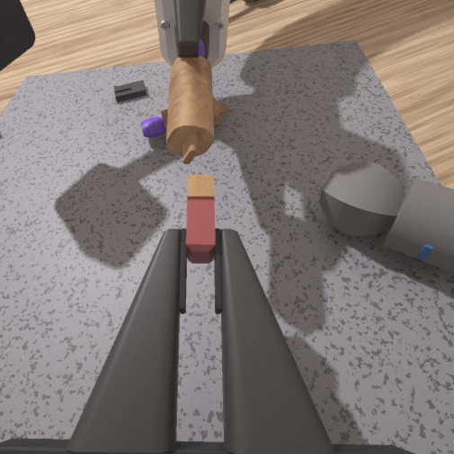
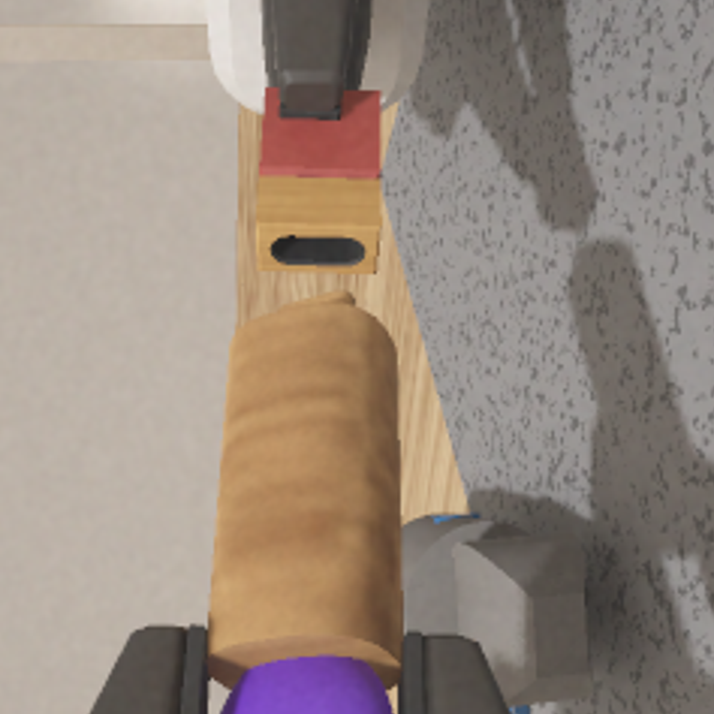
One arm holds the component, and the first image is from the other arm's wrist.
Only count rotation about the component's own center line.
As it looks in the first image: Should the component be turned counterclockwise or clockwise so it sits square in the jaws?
Counterclockwise
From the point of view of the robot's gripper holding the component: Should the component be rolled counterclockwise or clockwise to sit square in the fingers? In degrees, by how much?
Clockwise, 25 degrees
